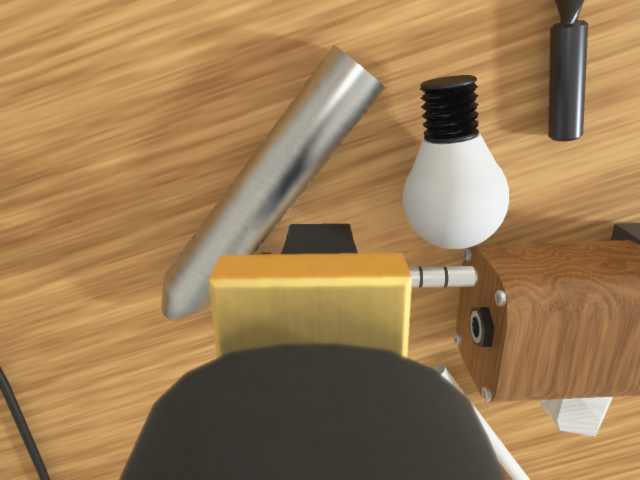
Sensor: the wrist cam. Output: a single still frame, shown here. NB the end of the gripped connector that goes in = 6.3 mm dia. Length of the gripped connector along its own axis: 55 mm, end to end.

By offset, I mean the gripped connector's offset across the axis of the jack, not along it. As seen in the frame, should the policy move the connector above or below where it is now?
Below

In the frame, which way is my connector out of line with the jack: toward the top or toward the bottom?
top

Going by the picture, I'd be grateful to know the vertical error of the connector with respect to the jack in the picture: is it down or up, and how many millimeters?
Up, 15.9 mm

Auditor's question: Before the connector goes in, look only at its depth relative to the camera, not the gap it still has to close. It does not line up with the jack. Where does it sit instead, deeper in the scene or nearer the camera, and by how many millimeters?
Nearer the camera, 16.2 mm

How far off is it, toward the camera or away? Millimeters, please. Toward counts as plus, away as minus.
+16.2 mm

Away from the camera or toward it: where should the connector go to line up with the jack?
Away from it
